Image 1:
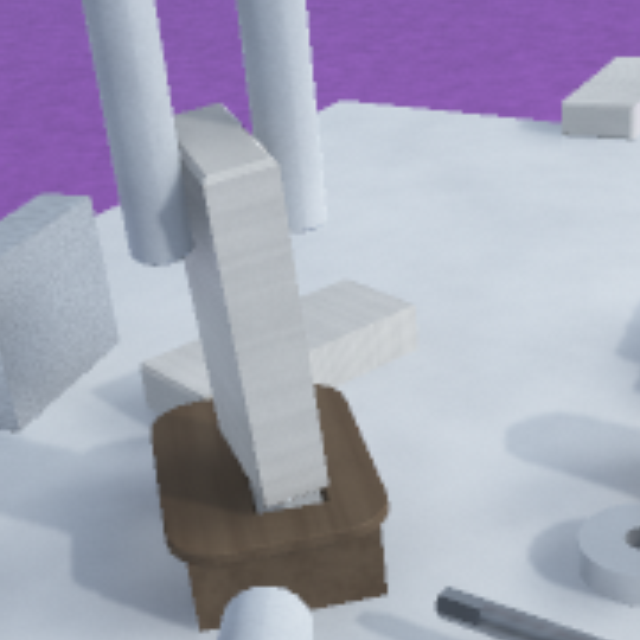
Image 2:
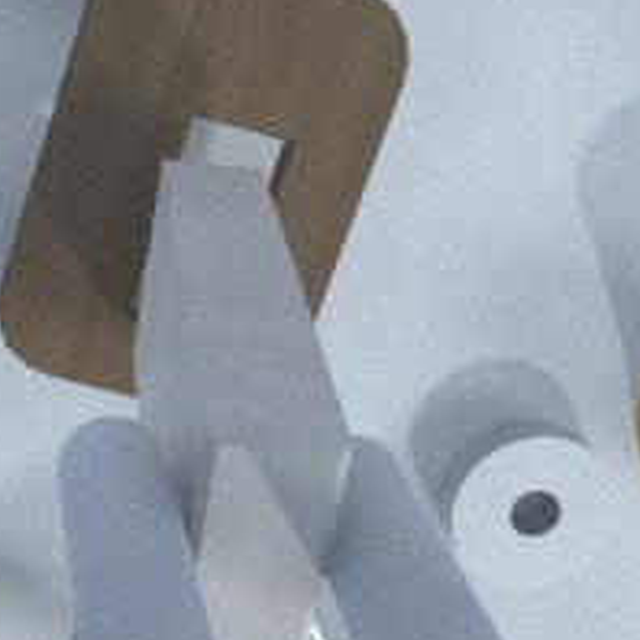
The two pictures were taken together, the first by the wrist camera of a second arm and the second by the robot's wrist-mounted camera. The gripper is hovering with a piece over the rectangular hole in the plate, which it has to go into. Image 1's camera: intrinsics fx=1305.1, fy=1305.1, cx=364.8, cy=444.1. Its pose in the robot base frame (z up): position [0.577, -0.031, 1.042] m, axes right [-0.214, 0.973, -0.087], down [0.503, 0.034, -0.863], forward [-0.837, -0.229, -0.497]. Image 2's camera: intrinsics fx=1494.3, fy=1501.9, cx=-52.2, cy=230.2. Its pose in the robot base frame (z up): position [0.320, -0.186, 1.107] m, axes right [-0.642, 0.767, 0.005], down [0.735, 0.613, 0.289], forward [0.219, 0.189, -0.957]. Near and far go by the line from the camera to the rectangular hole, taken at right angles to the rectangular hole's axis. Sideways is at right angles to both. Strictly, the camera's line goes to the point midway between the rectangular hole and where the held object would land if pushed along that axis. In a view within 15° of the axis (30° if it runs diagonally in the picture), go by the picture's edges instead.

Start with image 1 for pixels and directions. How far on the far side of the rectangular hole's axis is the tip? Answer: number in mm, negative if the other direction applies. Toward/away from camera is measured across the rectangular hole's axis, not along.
-3.9
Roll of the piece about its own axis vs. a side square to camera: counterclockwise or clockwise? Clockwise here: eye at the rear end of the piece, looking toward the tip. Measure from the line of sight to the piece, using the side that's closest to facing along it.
Counterclockwise
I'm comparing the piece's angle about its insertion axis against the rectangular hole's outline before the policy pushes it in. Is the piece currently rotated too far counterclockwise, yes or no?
Yes.
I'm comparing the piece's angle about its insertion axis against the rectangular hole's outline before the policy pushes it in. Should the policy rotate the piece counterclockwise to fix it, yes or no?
No.
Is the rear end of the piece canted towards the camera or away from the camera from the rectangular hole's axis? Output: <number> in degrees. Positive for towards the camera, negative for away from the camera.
7.6
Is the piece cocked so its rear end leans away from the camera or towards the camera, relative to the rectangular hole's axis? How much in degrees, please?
Towards, 7.6 deg
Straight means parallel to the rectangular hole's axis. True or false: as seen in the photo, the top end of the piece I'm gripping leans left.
True
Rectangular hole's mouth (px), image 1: (280, 469)
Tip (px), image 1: (273, 460)
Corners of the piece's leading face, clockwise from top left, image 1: (227, 434), (276, 418), (322, 488), (270, 506)
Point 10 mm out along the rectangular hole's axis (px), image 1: (274, 429)
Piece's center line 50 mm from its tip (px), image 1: (235, 257)
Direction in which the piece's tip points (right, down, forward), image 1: [0.10, 0.79, 0.61]
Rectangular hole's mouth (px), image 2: (208, 229)
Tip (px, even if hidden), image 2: (195, 260)
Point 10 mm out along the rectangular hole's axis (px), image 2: (220, 250)
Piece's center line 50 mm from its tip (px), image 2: (230, 442)
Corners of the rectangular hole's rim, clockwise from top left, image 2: (195, 117), (288, 143), (220, 337), (130, 313)
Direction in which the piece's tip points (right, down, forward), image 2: [0.07, -0.39, 0.92]
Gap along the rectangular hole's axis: 4.6 mm
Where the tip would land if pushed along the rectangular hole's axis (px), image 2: (190, 251)
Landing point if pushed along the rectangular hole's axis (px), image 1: (275, 478)
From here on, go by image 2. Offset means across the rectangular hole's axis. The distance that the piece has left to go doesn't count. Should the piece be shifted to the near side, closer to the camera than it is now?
Yes
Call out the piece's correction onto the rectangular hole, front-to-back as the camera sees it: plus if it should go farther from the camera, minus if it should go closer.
-1.6 mm
